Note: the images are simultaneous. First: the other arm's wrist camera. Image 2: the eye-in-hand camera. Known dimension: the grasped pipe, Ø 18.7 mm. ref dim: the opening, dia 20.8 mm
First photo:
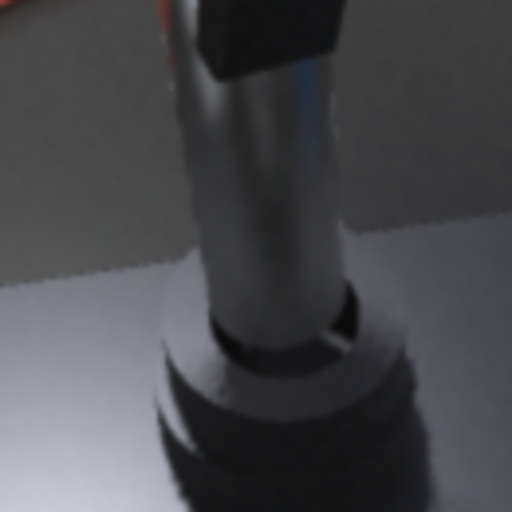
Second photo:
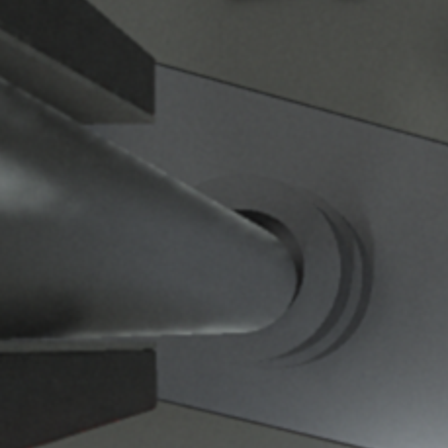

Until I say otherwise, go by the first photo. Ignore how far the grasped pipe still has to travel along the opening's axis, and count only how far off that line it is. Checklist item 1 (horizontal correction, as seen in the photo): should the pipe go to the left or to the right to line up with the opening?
Right
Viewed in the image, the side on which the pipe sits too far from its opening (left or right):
Left
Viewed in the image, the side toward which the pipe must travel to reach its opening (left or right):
Right
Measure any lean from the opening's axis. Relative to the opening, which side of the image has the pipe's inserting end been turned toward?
Right
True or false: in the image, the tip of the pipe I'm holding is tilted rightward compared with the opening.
True
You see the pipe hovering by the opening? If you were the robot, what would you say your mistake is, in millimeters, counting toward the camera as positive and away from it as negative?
-1.9 mm
